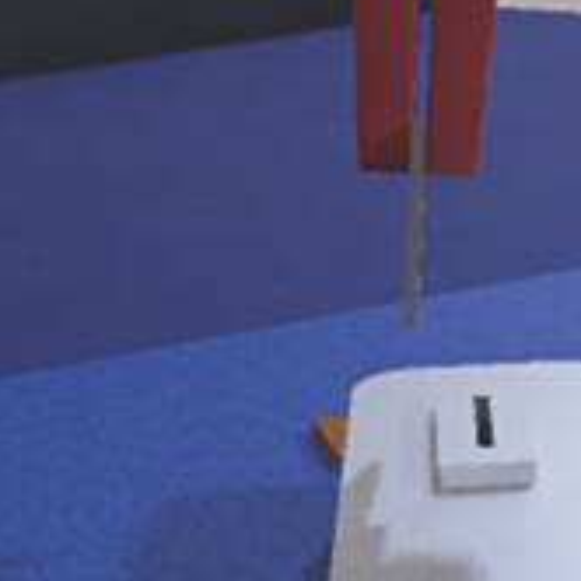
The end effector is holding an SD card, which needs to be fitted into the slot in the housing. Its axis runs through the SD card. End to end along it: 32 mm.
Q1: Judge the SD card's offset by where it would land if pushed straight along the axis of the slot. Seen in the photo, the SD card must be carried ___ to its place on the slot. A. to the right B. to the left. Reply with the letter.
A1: A

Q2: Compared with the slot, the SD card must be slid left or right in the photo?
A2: Right

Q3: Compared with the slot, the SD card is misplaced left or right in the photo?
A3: Left

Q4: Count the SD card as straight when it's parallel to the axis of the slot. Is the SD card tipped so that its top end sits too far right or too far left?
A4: right

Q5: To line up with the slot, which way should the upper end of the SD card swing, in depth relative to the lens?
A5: Toward the lens

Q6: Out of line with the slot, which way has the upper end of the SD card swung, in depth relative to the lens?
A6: Away from the lens
